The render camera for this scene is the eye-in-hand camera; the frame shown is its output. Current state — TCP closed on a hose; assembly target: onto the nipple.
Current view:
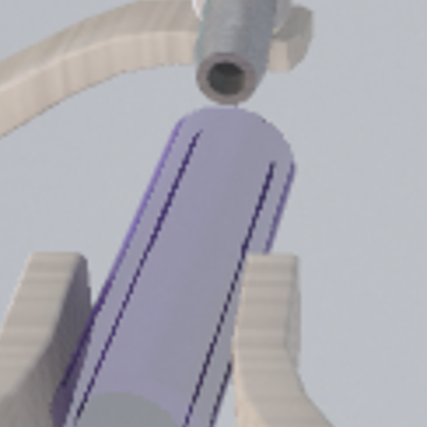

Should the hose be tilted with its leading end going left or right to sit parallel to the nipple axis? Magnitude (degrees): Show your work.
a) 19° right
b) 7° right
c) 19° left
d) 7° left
Leading end at x=231, y=160
30 mm back along its center line: x=167, y=328
If it were straight, that would be at x=204, y=322
The difference has a component of 35.3 px left
At about 10.13 px/mm, that's 35.3 / 10.13 = 3.5 mm
Its back end leans asin(3.5 / 30) = 7° that way, so its leading end points right
Answer: d
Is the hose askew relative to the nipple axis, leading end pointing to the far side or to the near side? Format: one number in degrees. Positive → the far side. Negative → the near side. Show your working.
Leading end at x=231, y=160
30 mm back along its center line: x=167, y=328
If it were straight, that would be at x=204, y=322
The difference has a component of 13.9 px to the far side
At about 7.77 px/mm, that's 13.9 / 7.77 = 1.8 mm
Its back end leans asin(1.8 / 30) = 3° that way, so its leading end points to the near side
Answer: -3
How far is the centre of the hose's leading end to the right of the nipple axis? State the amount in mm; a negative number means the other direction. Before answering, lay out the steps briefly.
Leading end at x=231, y=160, nipple at x=226, y=79
Gap along the axis ≈ 16.7 mm
Pushed straight on, it lands at x=243, y=87
Its miss has a component of 18.0 px right
Scale that way ≈ 8.21 px/mm
Offset = 18.0 / 8.21 = 2.2 mm
Answer: +2.2
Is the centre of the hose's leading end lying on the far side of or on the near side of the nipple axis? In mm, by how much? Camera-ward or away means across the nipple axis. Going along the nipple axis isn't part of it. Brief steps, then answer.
Leading end at x=231, y=160, nipple at x=226, y=79
Gap along the axis ≈ 16.7 mm
Pushed straight on, it lands at x=243, y=87
Its miss has a component of 4.8 px to the far side
Scale that way ≈ 7.06 px/mm
Offset = 4.8 / 7.06 = 0.7 mm
Answer: Far side, 0.7 mm
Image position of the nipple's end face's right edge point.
x=256, y=84
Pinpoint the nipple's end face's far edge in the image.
x=222, y=104
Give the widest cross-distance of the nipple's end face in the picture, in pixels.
61 px
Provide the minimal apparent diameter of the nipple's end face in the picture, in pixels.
52 px
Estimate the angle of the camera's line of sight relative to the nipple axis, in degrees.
30°
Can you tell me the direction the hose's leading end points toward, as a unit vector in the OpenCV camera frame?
[0.12, -0.63, 0.77]
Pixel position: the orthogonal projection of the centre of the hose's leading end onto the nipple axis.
x=213, y=151
